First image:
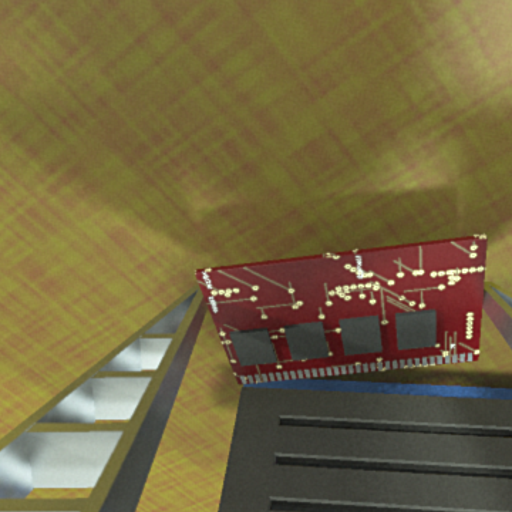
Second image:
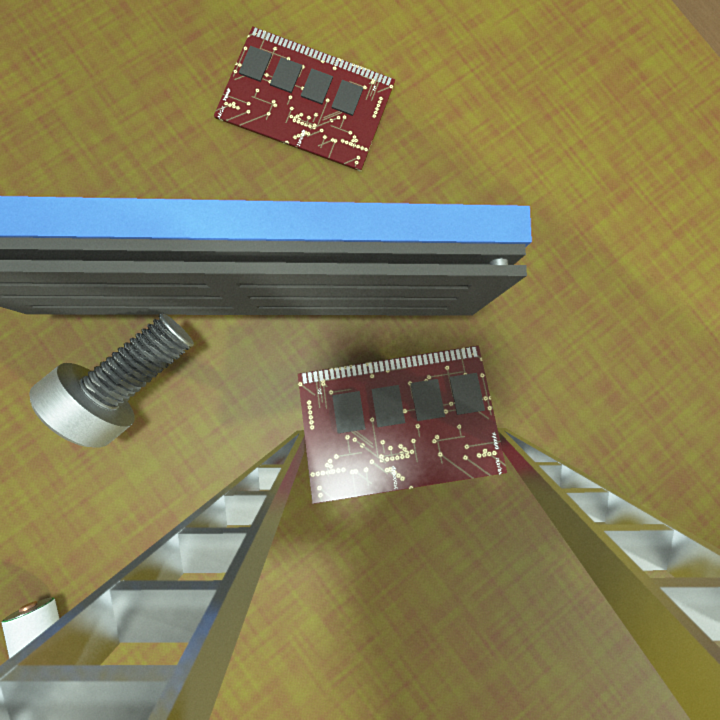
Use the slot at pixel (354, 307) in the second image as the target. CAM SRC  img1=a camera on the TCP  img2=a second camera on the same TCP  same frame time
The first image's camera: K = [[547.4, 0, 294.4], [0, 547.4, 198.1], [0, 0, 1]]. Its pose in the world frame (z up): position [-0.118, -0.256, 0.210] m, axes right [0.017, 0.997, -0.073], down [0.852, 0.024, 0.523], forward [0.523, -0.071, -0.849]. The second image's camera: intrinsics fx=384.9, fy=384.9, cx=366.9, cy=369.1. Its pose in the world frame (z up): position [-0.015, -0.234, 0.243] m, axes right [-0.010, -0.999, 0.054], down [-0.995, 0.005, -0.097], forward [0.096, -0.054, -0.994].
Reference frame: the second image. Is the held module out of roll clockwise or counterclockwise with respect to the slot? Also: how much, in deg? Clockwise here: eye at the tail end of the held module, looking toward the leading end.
Counterclockwise, 3.9°
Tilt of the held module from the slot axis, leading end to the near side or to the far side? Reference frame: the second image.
Far side
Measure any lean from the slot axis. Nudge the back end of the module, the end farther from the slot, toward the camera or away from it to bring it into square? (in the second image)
Away from it
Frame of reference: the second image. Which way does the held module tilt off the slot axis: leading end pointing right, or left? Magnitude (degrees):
Left, 8.3°
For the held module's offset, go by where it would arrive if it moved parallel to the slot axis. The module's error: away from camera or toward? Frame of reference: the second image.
Away from the camera.
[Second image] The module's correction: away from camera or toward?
Toward the camera.
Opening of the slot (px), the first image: (396, 426)
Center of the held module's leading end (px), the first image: (355, 370)
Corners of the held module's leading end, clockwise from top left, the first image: (243, 379), (472, 356), (473, 361), (242, 384)
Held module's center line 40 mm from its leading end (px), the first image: (339, 270)
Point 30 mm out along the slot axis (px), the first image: (405, 352)
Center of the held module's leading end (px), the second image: (388, 359)
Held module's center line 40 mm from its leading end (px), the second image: (407, 472)
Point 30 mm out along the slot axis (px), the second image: (354, 391)
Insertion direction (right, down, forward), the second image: [-0.01, -1.00, 0.10]
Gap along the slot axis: 18 mm
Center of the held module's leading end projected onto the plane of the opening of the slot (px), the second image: (387, 310)
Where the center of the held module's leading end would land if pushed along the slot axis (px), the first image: (353, 413)
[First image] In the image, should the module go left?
No
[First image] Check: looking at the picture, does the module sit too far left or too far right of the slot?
Too far left
